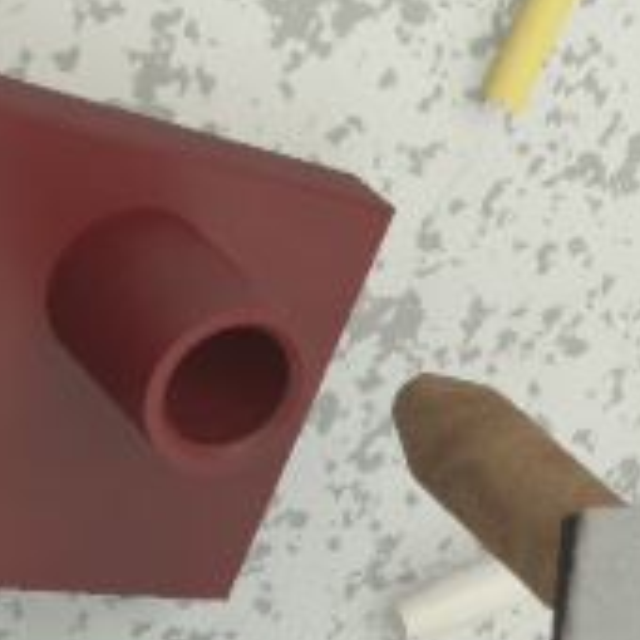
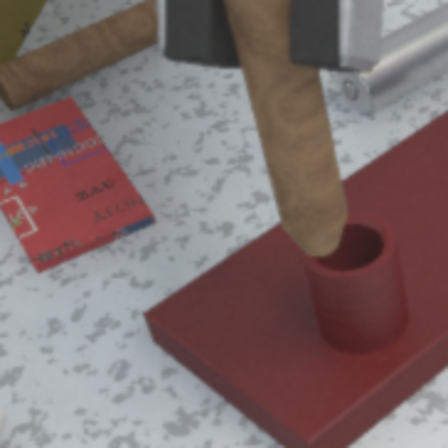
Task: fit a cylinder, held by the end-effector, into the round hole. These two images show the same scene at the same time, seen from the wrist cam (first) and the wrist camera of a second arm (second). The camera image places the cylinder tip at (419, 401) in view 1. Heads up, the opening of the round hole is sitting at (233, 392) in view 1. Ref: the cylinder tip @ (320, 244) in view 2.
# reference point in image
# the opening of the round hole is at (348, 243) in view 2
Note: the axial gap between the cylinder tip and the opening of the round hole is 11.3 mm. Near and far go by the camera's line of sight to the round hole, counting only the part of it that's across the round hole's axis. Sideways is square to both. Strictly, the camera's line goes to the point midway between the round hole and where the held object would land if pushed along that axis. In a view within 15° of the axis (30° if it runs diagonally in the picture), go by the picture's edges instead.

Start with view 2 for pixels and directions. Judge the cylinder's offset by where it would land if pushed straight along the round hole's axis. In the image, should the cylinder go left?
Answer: No
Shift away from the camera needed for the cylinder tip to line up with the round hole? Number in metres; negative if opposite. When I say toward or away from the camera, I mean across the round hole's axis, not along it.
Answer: +0.0113
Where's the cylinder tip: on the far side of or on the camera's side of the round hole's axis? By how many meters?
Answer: 0.0113 m to the camera's side
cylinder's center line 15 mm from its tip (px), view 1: (516, 490)
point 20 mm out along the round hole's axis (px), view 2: (329, 154)
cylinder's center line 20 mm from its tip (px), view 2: (298, 147)
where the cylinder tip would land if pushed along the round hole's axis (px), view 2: (331, 293)
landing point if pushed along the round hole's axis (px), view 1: (352, 339)
